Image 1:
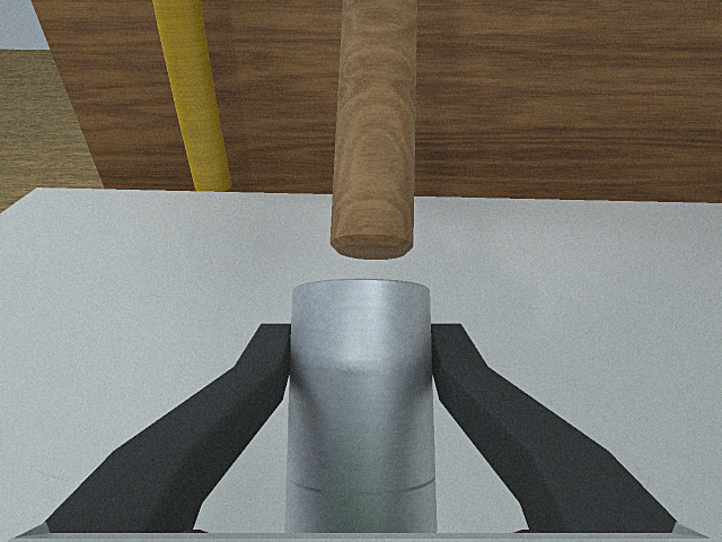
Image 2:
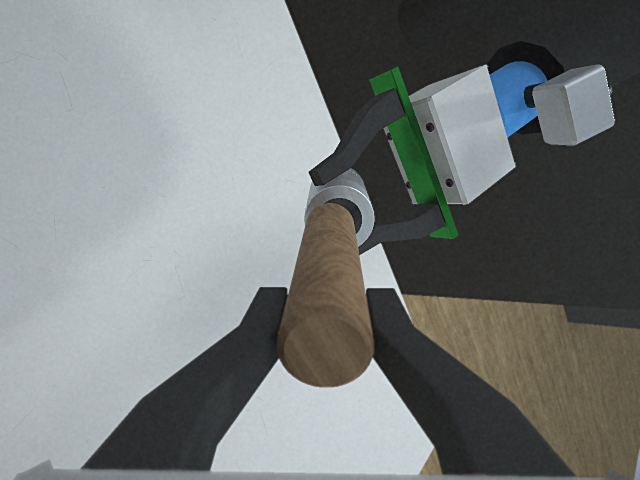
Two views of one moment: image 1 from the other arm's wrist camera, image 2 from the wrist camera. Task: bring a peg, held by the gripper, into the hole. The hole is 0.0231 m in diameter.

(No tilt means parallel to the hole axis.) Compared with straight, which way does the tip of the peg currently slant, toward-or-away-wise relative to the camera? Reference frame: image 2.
Away from the camera
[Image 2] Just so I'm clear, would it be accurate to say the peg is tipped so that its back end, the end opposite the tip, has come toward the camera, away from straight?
Yes
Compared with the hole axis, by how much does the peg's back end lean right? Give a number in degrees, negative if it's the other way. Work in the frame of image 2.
0
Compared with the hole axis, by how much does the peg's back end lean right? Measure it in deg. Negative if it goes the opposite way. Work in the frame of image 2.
0
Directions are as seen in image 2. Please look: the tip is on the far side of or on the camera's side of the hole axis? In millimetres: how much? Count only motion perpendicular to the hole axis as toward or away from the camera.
1 mm to the camera's side
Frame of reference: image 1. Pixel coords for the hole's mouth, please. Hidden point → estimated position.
(361, 290)
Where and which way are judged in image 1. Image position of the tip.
(371, 252)
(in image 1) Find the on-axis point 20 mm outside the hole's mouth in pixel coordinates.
(361, 217)
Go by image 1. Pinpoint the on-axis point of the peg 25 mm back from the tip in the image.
(374, 166)
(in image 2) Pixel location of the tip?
(329, 225)
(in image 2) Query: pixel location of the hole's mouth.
(339, 220)
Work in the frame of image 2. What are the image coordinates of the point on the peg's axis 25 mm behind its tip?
(329, 243)
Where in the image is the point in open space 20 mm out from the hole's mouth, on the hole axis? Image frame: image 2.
(340, 234)
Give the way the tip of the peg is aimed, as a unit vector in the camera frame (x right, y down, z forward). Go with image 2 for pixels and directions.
[0.04, -0.33, 0.94]
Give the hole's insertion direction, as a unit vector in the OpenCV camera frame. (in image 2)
[0.03, -0.36, 0.93]
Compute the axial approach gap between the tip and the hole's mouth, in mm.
11
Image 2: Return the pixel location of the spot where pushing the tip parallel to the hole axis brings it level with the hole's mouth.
(330, 218)
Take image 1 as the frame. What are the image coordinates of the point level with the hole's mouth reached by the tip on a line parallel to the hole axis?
(371, 292)
